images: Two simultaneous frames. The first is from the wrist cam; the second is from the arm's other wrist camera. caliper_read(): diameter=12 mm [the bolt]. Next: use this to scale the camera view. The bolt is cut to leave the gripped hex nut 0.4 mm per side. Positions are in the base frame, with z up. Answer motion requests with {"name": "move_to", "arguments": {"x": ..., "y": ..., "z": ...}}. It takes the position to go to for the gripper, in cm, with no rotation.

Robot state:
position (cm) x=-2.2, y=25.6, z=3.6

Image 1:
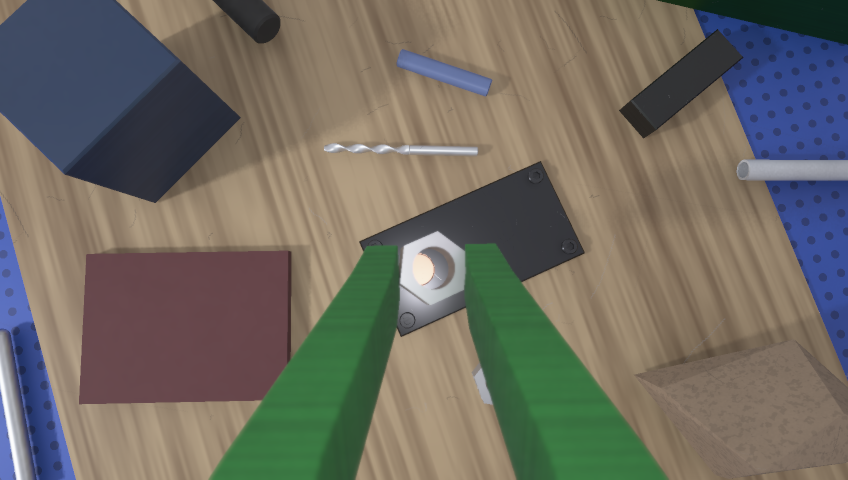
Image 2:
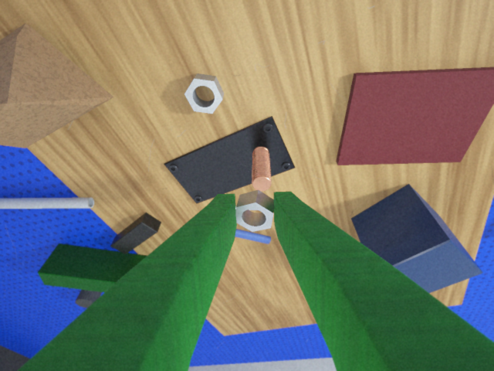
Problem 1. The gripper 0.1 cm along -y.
{"name": "move_to", "arguments": {"x": -2.2, "y": 25.5, "z": 3.6}}
